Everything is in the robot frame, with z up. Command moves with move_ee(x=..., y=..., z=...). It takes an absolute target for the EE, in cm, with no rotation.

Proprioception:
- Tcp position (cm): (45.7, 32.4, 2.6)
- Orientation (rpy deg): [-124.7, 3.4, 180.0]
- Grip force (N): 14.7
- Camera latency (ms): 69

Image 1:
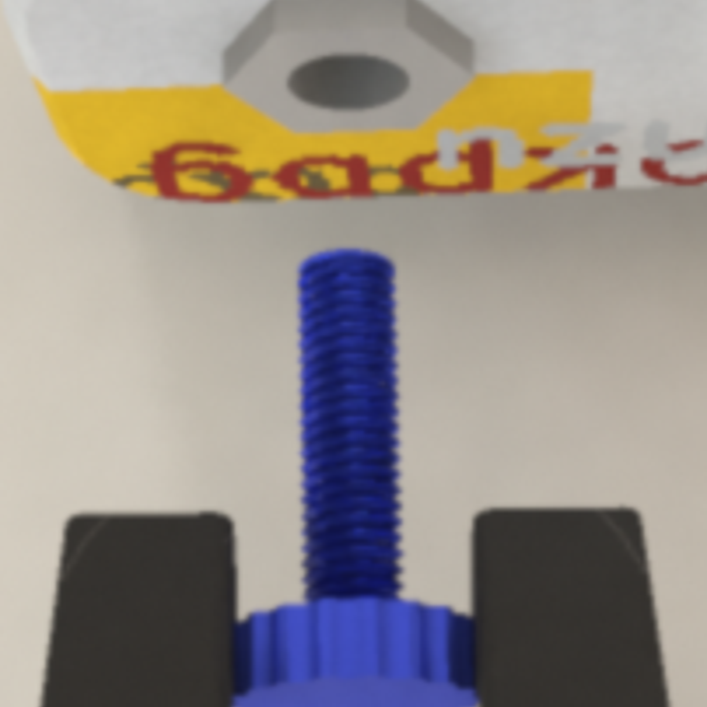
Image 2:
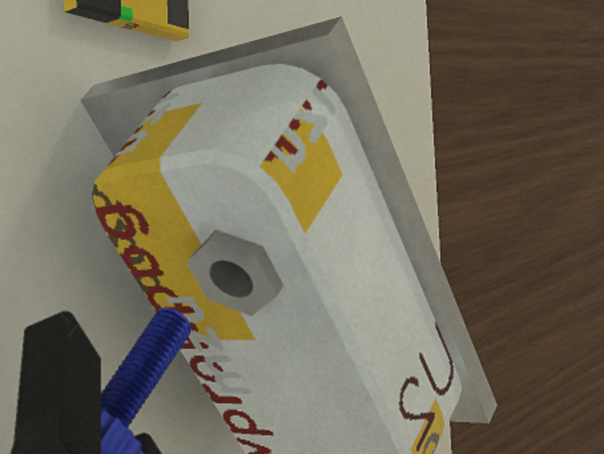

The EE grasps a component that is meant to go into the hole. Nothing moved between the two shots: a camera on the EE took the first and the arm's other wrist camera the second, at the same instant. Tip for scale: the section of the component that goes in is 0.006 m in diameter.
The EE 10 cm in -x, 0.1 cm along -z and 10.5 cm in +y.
move_ee(x=35.7, y=42.9, z=2.5)
